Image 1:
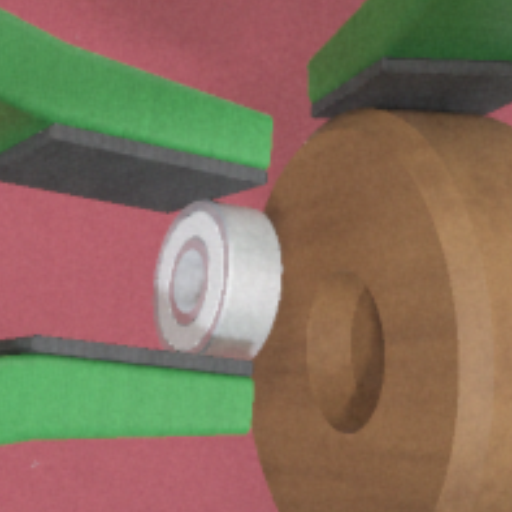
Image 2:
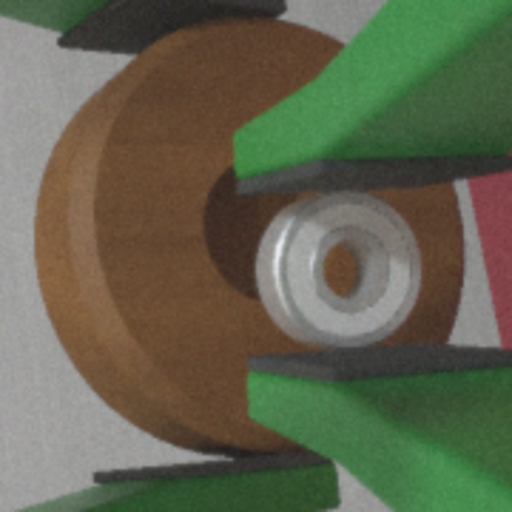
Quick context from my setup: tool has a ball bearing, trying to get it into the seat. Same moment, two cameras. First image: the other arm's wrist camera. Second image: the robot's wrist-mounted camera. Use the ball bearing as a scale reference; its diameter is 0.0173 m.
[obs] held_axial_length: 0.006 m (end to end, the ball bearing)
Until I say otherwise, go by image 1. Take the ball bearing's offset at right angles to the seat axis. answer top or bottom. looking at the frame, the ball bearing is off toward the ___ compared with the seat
top

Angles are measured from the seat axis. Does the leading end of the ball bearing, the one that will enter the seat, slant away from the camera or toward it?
away

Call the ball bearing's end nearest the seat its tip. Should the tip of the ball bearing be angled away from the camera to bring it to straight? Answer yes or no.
no

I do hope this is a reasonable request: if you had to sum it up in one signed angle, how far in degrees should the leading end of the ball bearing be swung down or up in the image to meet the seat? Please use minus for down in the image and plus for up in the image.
+8°
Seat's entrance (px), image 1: [343, 352]
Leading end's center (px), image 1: [237, 288]
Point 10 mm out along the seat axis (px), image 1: [261, 355]
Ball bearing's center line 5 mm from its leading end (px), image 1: [196, 282]
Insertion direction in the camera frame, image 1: [0.91, -0.05, 0.42]
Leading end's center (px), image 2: [328, 270]
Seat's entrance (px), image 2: [271, 229]
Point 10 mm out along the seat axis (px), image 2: [311, 212]
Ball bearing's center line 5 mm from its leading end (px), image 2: [347, 269]
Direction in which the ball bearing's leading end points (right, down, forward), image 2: [-0.30, 0.02, 0.95]
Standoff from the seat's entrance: 1.25 cm
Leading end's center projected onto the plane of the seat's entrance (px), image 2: [277, 288]
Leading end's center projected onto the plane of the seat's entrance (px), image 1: [339, 287]
